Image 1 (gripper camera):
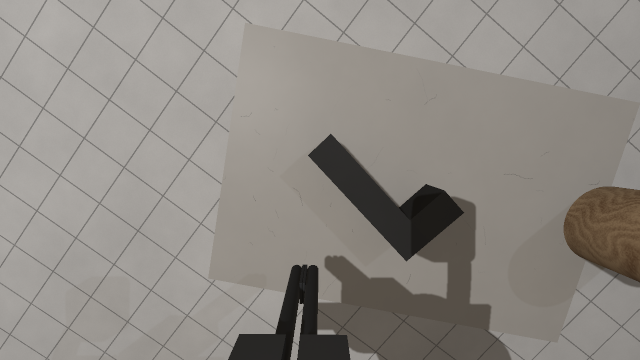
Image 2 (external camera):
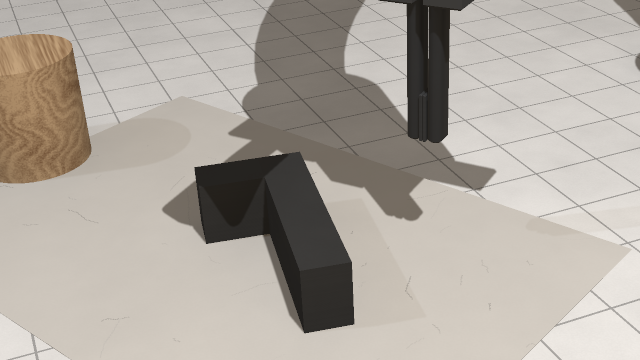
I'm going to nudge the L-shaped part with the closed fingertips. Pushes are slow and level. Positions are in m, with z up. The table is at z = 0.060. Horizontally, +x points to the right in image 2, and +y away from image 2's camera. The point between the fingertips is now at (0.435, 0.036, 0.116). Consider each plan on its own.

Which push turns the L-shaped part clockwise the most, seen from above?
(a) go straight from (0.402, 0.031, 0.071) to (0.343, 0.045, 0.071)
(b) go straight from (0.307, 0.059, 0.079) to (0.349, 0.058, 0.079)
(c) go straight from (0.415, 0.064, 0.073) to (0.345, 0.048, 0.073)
(b)
